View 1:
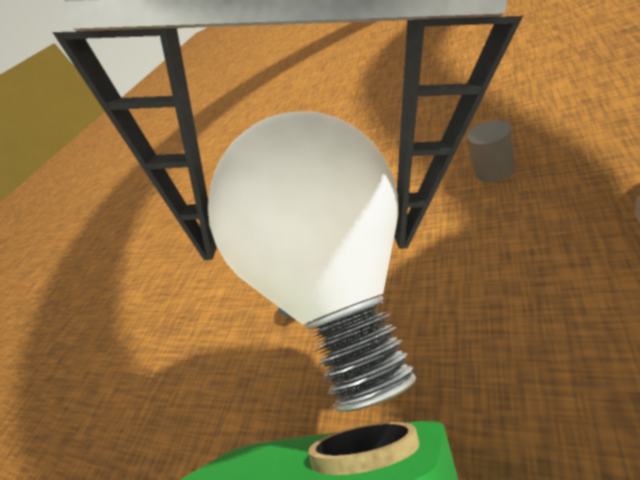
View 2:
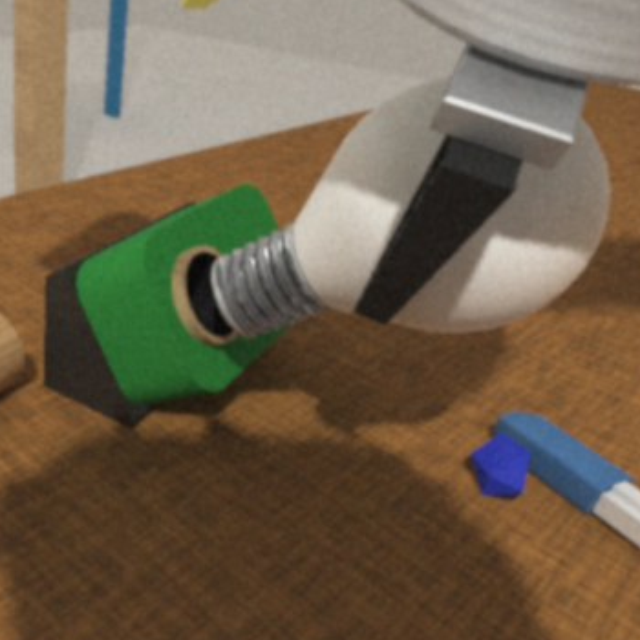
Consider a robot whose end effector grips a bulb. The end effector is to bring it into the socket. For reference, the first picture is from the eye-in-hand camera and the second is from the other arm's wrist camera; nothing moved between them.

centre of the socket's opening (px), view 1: x=361, y=438
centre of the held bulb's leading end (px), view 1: x=375, y=394
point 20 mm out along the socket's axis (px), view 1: x=346, y=365
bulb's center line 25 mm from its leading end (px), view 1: x=344, y=312
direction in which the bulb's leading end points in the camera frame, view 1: [0.35, 0.91, -0.22]
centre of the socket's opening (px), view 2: x=213, y=294
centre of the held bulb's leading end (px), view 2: x=235, y=298
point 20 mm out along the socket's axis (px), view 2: x=270, y=276
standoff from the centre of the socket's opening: 1.1 cm
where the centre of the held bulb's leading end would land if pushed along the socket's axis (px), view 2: x=205, y=306
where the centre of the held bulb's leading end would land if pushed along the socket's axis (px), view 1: x=384, y=433
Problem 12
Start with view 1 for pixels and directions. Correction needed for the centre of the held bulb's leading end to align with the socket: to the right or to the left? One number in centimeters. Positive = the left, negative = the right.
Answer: 0.7
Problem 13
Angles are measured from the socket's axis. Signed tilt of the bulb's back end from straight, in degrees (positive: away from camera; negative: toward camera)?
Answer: -2°
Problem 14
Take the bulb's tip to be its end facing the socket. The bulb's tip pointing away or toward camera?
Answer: away
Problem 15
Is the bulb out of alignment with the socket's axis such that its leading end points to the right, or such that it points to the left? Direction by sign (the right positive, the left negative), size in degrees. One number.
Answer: 9
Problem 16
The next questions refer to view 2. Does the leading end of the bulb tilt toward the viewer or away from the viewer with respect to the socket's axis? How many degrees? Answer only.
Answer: 7° toward
